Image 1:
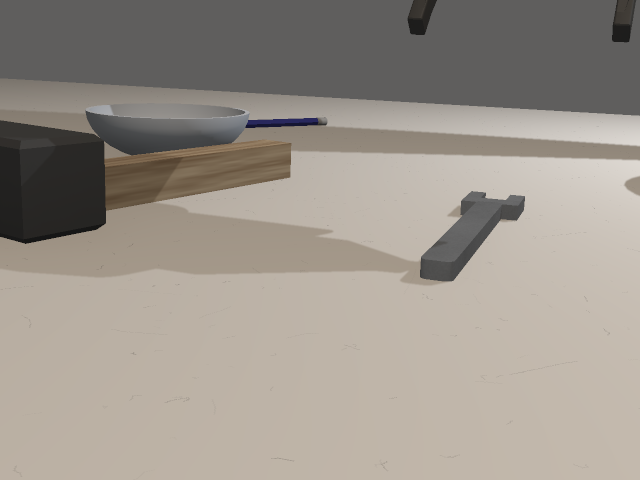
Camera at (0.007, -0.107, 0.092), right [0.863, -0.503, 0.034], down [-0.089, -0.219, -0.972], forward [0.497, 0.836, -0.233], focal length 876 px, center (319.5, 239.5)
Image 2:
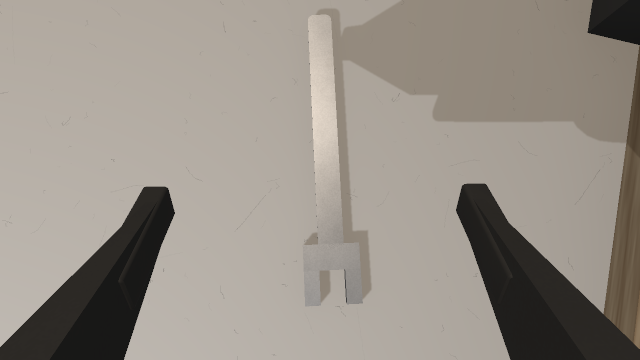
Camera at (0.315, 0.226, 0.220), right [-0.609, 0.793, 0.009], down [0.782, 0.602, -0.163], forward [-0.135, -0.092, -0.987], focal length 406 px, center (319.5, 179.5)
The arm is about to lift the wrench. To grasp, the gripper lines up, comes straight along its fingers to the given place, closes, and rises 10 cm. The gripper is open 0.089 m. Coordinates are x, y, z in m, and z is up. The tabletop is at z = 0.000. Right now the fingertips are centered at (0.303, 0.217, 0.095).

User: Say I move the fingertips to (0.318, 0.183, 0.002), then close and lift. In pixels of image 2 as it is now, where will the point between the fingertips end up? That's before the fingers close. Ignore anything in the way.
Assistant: (248, 202)

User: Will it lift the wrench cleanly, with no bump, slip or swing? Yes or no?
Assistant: No

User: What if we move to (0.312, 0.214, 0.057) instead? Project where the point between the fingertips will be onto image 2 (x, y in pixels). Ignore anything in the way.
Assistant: (297, 221)
